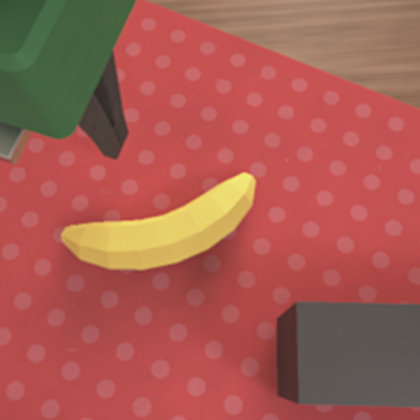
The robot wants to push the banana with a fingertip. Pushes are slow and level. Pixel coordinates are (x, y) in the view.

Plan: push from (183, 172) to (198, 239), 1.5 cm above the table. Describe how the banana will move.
It slides, and turns clockwise by about 35° (seen from above).
